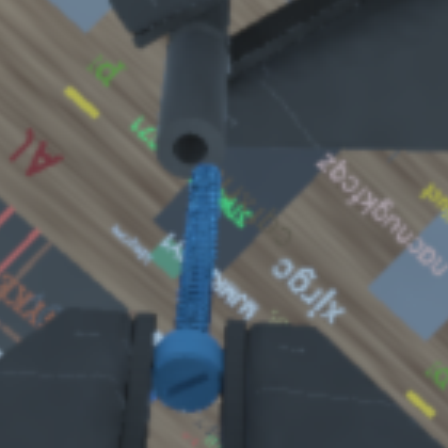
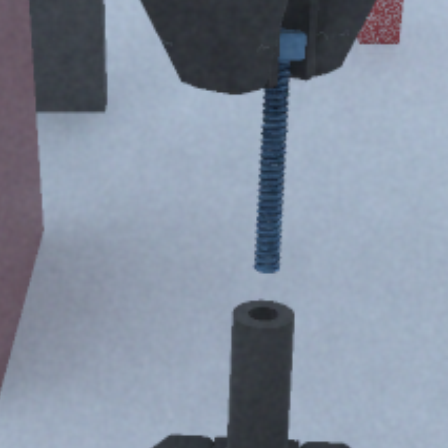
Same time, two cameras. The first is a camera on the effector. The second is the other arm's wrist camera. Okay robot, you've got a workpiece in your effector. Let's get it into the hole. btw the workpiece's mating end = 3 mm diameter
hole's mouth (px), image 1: [190, 148]
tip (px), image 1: [206, 176]
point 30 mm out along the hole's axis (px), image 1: [173, 366]
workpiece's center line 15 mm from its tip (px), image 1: [196, 282]
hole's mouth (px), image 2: [263, 313]
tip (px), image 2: [266, 269]
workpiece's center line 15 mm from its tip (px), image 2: [273, 137]
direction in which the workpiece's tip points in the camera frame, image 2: [-0.05, 0.99, 0.12]
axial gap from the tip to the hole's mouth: 0.63 cm
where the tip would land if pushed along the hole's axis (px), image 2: [264, 322]
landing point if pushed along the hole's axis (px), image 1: [208, 138]

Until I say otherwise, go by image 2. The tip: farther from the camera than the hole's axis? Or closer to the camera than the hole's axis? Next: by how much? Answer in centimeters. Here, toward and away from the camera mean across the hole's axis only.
0.23 cm closer

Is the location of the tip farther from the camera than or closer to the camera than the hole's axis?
closer

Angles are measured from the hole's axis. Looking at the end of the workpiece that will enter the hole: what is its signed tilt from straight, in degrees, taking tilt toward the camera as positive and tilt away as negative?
2°

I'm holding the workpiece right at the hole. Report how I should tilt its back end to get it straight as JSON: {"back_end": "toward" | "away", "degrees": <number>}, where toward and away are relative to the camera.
{"back_end": "toward", "degrees": 2}
